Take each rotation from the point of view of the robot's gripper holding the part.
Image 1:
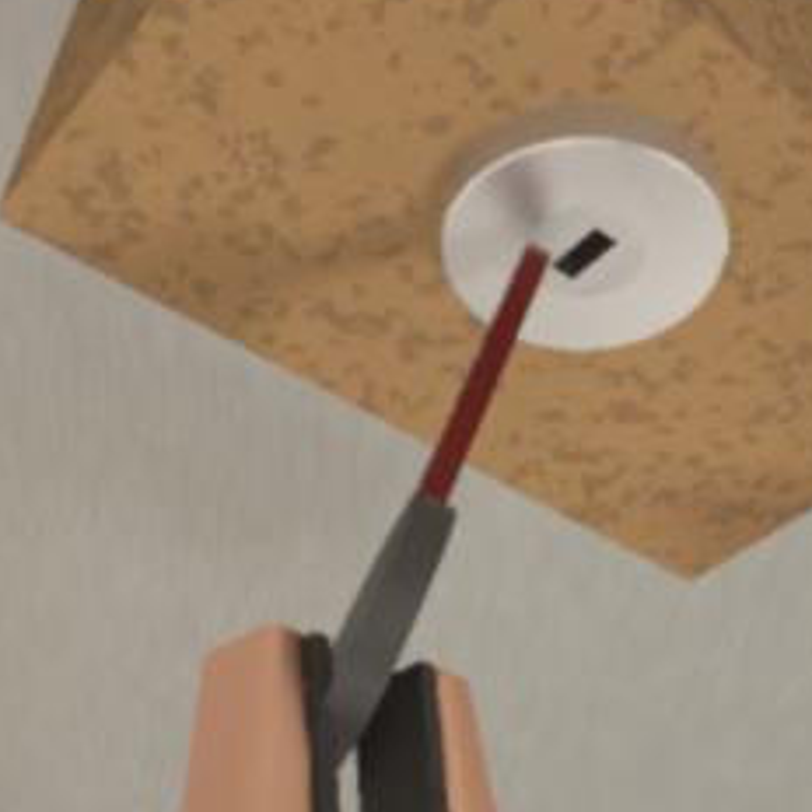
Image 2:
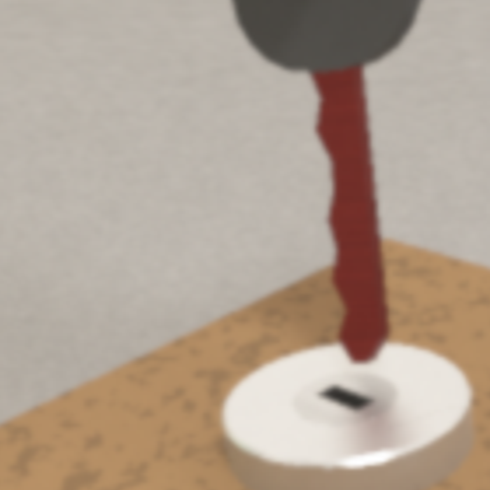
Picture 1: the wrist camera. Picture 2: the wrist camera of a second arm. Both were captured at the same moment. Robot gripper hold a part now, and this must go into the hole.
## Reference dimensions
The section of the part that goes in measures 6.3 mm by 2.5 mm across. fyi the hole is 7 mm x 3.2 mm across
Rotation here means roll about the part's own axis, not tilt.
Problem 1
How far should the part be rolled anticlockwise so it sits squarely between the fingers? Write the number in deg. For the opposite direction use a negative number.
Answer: -31
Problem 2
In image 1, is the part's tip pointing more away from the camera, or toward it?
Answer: away
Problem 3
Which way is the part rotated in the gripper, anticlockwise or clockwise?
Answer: anticlockwise
